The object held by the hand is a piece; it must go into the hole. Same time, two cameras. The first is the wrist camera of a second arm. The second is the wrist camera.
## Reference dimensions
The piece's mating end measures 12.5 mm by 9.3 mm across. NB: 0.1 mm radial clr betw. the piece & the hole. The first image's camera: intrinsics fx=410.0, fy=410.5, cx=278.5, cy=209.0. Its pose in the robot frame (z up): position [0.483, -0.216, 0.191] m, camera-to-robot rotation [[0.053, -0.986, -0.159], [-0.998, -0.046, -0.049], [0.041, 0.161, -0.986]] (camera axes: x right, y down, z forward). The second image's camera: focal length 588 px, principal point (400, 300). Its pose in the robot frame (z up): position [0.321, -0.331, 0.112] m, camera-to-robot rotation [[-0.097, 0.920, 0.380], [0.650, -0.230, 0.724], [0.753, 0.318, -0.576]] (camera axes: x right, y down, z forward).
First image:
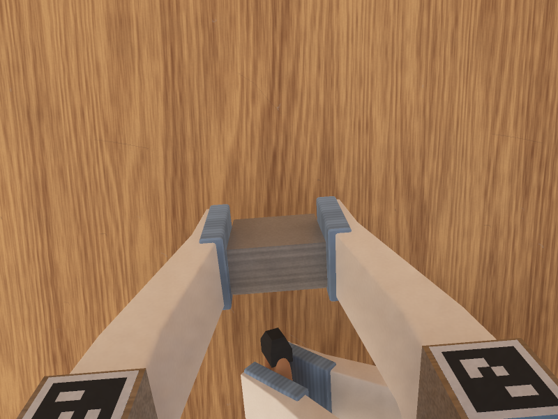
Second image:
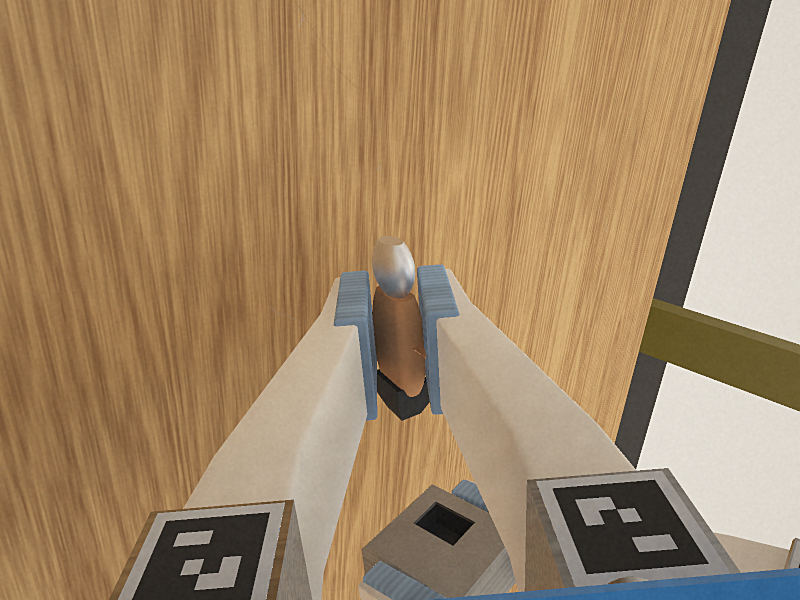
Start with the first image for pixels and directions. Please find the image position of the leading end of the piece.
(275, 333)
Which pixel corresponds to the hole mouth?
(266, 269)
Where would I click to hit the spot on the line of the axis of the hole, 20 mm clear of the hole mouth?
(270, 318)
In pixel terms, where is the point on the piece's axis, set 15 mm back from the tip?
(277, 365)
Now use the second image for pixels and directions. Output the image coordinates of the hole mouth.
(444, 522)
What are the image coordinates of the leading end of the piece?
(403, 410)
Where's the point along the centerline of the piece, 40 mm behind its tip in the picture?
(393, 267)
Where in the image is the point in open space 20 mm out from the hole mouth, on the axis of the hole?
(440, 464)
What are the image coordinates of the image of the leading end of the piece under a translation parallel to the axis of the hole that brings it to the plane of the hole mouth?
(412, 509)
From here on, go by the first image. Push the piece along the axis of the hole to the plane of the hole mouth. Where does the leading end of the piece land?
(268, 258)
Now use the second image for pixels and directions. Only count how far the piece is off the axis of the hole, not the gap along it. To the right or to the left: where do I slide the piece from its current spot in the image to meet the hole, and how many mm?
To the right, 9 mm
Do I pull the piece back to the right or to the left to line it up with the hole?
right
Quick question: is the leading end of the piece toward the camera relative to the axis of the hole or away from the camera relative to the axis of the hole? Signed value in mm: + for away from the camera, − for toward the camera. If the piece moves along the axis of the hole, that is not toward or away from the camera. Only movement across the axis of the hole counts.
6
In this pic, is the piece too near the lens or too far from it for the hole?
Too far
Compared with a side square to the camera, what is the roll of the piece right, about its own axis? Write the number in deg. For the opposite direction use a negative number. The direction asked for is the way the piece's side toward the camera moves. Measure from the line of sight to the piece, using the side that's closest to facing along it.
28
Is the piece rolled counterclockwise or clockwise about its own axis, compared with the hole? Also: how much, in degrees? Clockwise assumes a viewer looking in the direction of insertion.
clockwise, 20 degrees
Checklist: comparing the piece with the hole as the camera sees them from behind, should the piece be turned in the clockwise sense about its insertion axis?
No
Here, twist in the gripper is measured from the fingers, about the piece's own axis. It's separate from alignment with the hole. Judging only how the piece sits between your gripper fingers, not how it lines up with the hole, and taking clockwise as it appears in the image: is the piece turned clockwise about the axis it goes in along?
No
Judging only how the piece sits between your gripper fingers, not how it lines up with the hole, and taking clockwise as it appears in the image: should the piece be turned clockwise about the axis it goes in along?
Yes
